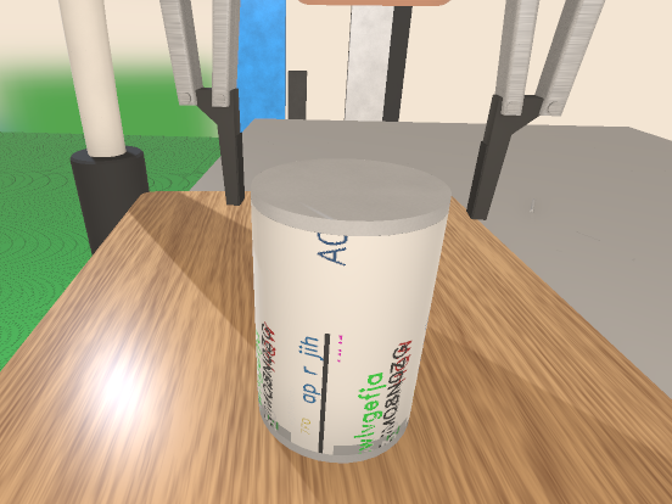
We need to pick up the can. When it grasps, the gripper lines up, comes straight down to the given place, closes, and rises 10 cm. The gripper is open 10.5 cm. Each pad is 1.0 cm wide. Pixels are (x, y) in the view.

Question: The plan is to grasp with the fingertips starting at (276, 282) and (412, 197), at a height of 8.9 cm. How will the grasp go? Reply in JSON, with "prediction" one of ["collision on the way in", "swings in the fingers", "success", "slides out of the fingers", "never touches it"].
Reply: {"prediction": "success"}
